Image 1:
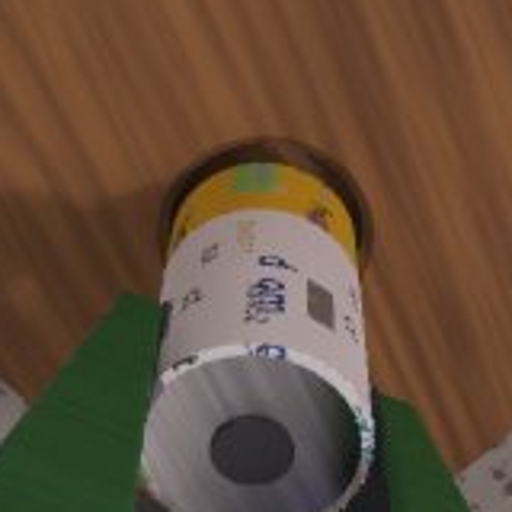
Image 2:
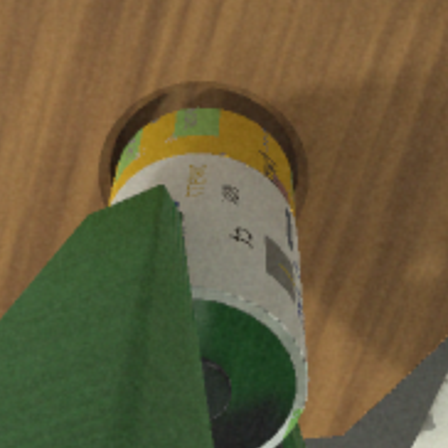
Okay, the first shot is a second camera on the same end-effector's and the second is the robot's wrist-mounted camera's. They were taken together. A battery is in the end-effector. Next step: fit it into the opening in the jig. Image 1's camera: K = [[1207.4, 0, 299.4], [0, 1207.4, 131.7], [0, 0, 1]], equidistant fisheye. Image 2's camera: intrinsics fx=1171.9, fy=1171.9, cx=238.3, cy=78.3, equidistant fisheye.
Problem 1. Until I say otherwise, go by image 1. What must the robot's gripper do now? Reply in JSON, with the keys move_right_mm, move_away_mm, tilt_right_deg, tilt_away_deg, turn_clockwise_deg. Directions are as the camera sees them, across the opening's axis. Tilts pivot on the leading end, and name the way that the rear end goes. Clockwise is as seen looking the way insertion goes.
{"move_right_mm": 0.3, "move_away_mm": 0.0, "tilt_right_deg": 0, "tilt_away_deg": 0, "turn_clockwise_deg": 0}
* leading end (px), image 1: (263, 246)
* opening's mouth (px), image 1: (265, 237)
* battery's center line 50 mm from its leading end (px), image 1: (254, 403)
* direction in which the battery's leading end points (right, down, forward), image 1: [0.00, -0.36, 0.93]
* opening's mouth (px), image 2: (203, 179)
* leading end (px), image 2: (203, 188)
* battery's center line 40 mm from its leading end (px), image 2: (195, 306)
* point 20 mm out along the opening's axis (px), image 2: (199, 231)
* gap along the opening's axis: 4 mm
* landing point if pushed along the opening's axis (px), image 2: (204, 179)
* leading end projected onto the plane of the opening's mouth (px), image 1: (263, 237)
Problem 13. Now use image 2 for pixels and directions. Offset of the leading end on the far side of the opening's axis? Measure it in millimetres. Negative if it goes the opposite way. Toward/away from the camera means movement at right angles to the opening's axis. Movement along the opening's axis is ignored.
0
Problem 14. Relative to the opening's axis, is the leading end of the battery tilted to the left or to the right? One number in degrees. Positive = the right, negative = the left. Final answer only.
-0.1
